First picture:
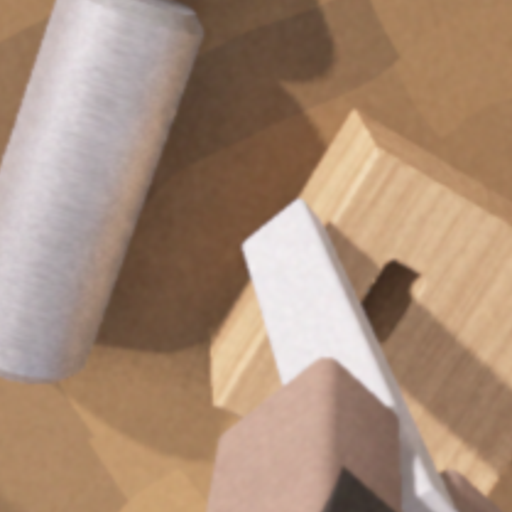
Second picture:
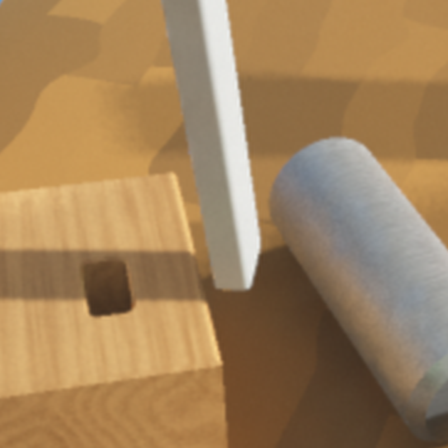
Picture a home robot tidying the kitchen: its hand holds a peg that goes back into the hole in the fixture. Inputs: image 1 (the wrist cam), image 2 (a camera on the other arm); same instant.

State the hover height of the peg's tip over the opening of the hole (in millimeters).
2 mm
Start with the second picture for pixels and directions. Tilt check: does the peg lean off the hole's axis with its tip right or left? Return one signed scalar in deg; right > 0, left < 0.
+5
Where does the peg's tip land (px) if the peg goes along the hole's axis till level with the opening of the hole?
[238, 276]
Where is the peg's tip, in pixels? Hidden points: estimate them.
[238, 265]
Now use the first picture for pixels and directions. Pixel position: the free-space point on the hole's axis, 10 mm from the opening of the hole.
[398, 331]
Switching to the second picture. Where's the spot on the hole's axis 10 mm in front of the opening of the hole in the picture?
[96, 223]
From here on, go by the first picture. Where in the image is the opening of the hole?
[386, 303]
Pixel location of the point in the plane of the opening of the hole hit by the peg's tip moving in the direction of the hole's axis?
[281, 229]
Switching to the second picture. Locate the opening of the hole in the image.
[106, 285]
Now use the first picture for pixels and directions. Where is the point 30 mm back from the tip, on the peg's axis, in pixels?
[319, 333]
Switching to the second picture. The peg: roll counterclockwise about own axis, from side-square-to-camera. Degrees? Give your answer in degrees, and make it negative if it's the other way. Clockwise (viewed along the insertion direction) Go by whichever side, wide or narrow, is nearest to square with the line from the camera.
-16
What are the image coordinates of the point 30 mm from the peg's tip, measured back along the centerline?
[203, 53]
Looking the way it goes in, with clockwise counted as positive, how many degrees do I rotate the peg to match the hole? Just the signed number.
-20
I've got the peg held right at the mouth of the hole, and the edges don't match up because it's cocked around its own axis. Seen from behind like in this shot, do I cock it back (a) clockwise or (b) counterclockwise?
b
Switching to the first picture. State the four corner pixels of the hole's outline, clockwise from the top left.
[390, 257], [427, 278], [383, 347], [345, 327]
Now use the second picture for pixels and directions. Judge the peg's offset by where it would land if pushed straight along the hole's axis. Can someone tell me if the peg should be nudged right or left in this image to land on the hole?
It should be nudged left.
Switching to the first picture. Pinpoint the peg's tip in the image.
[282, 233]
